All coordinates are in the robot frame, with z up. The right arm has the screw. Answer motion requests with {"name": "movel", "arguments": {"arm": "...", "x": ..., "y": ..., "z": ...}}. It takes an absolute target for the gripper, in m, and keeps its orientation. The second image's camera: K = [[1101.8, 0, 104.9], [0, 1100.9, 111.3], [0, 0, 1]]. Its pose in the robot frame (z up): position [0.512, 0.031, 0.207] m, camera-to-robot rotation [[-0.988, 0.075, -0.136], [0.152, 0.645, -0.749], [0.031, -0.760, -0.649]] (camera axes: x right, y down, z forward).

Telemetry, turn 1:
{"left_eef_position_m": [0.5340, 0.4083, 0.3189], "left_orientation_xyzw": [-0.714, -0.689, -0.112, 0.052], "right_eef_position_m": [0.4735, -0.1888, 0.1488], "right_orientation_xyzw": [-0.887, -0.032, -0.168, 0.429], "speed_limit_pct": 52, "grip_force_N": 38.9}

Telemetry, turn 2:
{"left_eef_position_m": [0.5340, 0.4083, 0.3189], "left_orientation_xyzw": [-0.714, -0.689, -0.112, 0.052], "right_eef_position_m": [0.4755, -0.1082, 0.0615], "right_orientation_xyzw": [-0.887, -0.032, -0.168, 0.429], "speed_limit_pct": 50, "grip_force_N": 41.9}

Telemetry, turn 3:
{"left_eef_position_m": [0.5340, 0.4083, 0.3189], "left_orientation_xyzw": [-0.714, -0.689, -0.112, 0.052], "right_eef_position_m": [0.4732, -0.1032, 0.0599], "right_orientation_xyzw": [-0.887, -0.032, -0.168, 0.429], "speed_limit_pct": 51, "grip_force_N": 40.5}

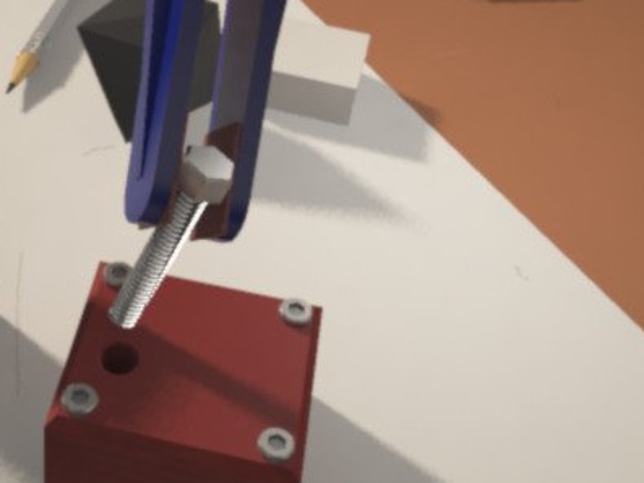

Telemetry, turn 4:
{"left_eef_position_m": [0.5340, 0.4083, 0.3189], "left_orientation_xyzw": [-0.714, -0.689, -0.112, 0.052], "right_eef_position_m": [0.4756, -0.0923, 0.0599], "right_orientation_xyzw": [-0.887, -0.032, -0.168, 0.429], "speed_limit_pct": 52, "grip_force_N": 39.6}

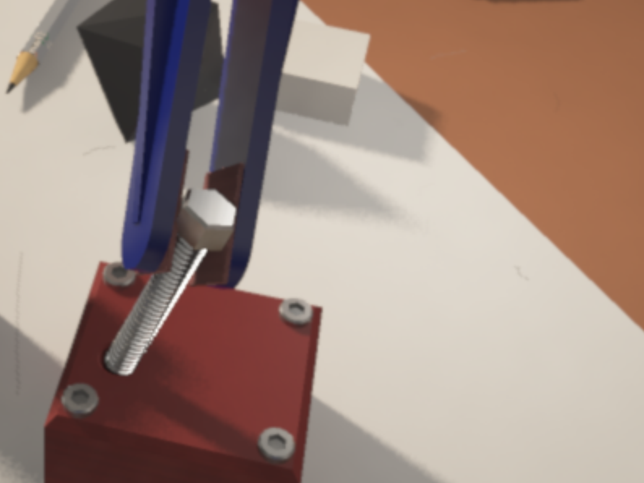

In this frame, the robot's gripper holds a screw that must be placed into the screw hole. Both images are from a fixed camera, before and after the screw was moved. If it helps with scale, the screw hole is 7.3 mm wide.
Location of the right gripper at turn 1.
[0.4735, -0.1888, 0.1488]
